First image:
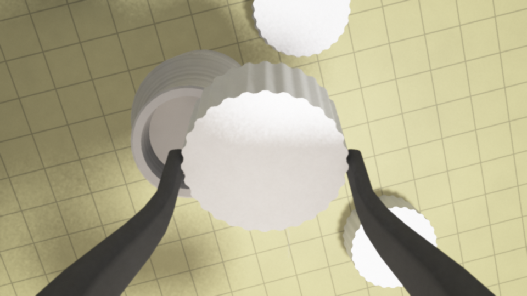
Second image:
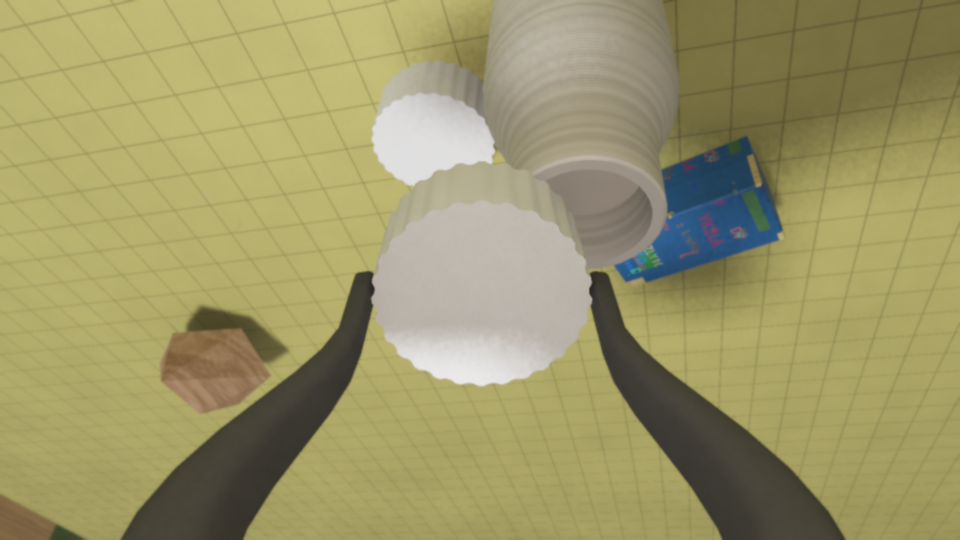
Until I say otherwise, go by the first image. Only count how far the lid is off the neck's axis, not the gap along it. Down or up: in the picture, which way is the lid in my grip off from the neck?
up

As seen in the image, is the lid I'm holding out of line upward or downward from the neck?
upward

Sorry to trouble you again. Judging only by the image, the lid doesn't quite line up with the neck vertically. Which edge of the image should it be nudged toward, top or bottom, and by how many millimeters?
Bottom, 4.4 mm

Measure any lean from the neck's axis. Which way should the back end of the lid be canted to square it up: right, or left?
It should be canted right.

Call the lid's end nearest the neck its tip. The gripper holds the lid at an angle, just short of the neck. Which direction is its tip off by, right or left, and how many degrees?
Right, 4 degrees

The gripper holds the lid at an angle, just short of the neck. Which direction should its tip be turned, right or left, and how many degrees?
Left, 4 degrees

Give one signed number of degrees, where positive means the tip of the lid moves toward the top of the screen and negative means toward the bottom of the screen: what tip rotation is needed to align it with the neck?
-18

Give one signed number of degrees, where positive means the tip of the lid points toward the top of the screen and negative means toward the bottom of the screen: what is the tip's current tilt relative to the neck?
18

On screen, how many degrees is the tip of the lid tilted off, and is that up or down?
18°, up

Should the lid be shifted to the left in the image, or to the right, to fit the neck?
It should be shifted to the left.
